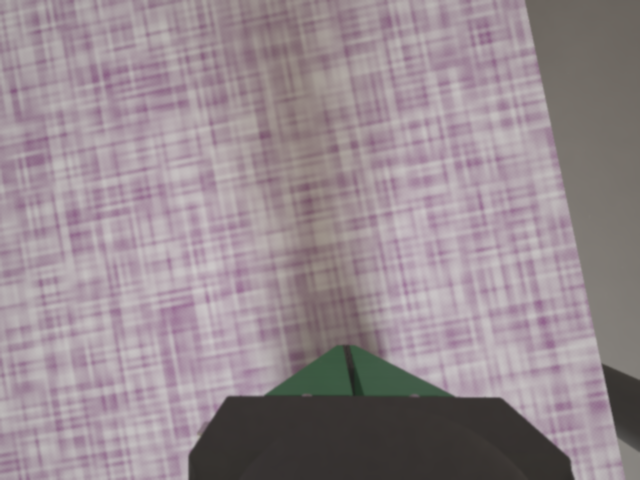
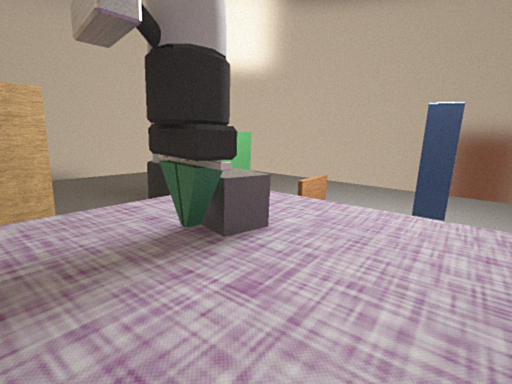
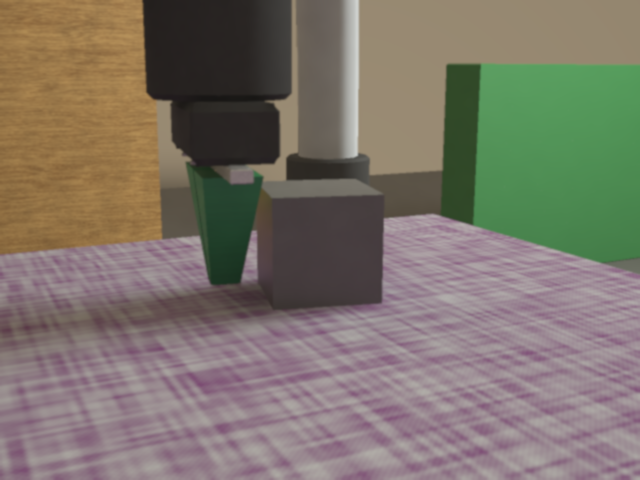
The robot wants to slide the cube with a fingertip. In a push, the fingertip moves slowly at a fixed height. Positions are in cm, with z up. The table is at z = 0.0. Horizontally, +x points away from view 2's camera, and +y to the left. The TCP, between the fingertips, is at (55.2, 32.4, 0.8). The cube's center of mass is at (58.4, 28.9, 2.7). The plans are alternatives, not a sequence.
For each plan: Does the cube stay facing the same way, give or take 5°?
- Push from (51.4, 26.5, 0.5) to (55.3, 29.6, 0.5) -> No.
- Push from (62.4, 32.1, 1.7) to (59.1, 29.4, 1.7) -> Yes.
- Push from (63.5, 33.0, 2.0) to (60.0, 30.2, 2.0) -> Yes.
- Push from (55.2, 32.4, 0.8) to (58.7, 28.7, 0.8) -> Yes.
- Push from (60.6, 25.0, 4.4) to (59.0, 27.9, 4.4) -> Yes.
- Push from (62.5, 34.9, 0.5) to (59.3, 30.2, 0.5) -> Yes.
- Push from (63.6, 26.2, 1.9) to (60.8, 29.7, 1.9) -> No.
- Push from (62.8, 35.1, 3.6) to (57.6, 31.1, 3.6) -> No.
